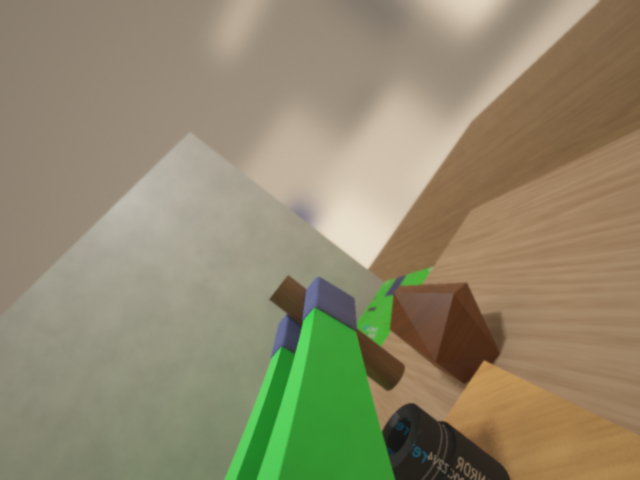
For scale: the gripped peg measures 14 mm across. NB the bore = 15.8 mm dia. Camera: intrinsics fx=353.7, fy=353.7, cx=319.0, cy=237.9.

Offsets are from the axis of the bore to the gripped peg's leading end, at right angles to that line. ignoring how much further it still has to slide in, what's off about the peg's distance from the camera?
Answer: it's too far
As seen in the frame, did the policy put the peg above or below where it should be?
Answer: Above
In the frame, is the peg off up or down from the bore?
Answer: up
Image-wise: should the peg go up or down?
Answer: Down
